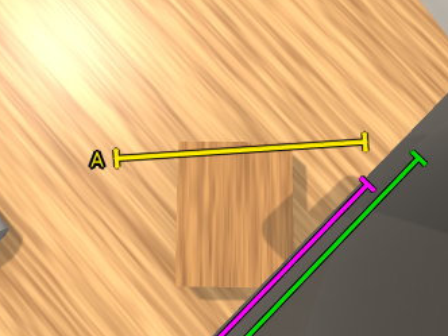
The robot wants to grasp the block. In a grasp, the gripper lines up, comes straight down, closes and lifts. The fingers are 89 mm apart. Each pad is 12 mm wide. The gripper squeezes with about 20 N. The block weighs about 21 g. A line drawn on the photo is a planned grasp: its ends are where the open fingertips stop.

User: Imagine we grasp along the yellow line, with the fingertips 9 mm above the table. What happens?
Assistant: It's held firmly, and lifts cleanly.
